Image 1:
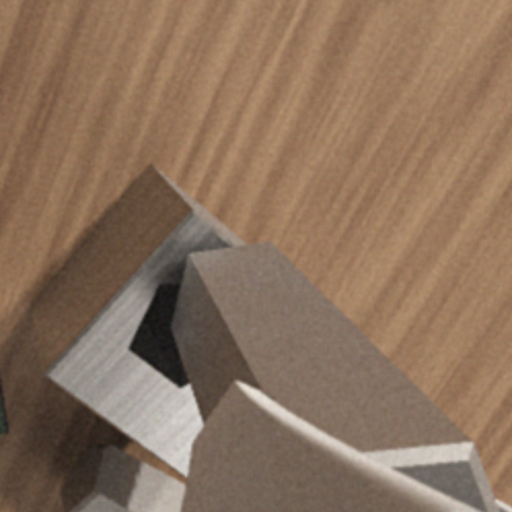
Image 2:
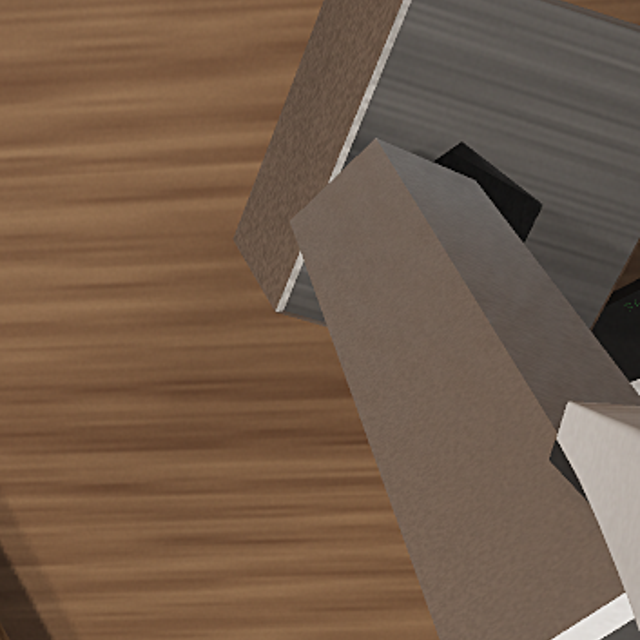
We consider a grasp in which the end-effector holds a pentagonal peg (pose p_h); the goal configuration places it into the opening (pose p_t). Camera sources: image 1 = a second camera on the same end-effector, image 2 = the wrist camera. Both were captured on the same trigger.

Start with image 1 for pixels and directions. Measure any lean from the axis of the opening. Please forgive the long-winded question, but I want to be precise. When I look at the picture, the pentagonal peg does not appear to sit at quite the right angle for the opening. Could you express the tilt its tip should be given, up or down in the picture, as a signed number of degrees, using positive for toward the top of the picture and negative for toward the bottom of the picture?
+4.8°

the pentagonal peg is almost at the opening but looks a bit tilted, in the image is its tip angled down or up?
its tip is angled down.

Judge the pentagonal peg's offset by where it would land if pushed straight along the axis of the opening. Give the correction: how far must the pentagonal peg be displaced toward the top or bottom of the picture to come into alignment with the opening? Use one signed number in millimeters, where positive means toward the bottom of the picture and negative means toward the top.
+9.5 mm

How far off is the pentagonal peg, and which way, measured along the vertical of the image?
9.5 mm toward the top

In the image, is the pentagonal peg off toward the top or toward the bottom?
Top

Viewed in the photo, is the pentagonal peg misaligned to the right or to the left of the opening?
Right

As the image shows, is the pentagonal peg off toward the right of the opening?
Yes

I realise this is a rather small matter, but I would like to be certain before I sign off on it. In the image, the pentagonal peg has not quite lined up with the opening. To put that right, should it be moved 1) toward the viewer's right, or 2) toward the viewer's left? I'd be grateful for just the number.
2

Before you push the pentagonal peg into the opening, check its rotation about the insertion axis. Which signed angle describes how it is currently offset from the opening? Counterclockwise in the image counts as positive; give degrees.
+12.3°

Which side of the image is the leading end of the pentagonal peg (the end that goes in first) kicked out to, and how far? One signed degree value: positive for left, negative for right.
-7.1°

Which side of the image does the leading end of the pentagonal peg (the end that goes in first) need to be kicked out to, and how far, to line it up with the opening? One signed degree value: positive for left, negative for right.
7.1°

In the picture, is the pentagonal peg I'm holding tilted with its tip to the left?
No
